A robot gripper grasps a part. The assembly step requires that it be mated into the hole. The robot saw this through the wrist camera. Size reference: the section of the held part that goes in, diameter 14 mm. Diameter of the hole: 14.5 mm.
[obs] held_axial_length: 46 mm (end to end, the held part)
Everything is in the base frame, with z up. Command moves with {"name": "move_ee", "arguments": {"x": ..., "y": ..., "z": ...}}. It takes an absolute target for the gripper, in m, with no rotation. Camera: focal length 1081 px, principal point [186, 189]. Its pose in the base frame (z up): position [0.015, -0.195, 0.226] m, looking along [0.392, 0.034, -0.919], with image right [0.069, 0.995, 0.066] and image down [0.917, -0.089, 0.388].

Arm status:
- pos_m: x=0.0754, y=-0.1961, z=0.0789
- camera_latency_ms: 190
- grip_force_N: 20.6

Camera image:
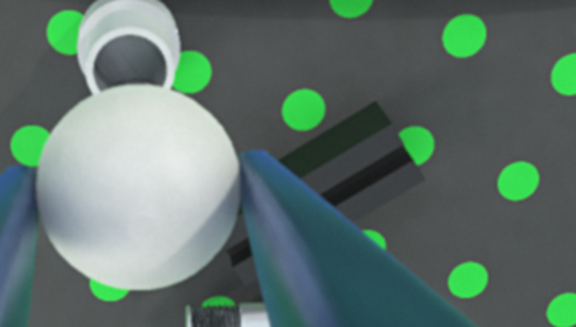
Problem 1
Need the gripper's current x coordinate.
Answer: 0.0754 m

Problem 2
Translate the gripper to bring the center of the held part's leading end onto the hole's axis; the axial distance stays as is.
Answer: {"name": "move_ee", "arguments": {"x": 0.0756, "y": -0.1961, "z": 0.0789}}

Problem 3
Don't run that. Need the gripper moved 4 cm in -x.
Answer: {"name": "move_ee", "arguments": {"x": 0.0354, "y": -0.1961, "z": 0.0789}}
